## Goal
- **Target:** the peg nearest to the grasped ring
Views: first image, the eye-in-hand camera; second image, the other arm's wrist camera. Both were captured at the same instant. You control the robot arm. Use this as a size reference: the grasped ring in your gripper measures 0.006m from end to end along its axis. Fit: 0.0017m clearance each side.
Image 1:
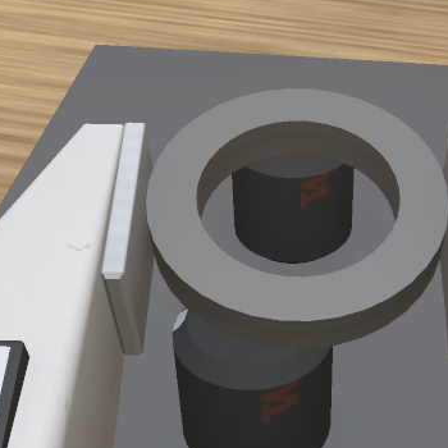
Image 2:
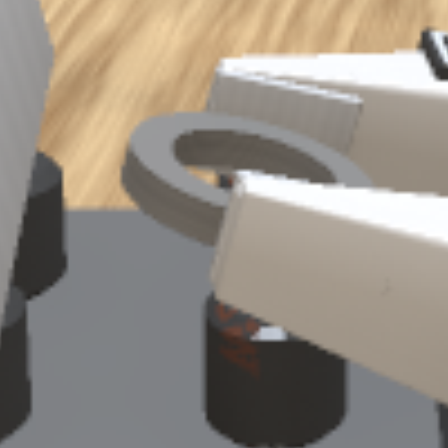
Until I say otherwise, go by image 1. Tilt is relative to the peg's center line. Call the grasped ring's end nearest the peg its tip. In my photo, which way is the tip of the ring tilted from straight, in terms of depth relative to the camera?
Away from the camera

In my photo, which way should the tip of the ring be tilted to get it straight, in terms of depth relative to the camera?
Toward the camera

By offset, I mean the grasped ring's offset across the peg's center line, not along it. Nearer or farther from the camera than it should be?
farther

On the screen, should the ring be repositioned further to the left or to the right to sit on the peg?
It should be repositioned further to the left.

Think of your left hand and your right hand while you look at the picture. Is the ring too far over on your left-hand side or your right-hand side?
It's too far over on the right-hand side.
